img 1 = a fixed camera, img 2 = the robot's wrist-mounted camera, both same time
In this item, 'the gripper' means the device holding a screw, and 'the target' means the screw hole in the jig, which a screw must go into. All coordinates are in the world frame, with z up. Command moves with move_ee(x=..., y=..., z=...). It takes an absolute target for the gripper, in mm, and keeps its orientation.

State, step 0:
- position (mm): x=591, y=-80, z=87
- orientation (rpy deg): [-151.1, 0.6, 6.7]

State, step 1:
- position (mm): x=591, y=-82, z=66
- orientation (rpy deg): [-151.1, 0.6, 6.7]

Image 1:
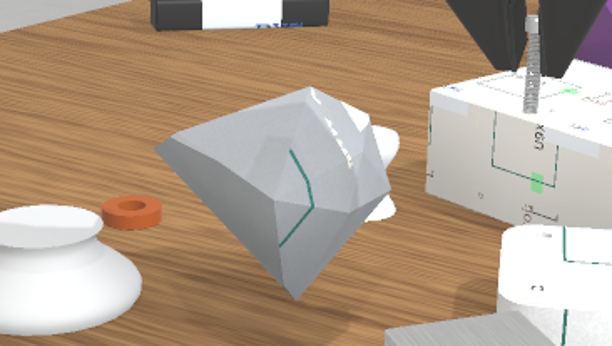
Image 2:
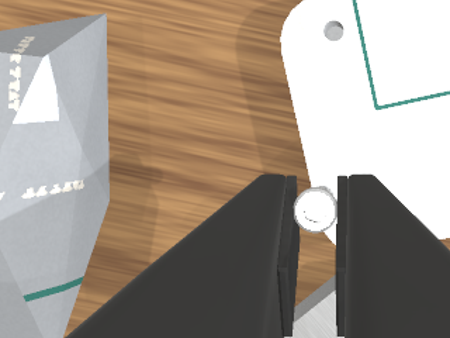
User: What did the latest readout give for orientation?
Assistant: [-151.1, 0.6, 6.7]
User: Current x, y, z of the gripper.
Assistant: x=591, y=-82, z=66
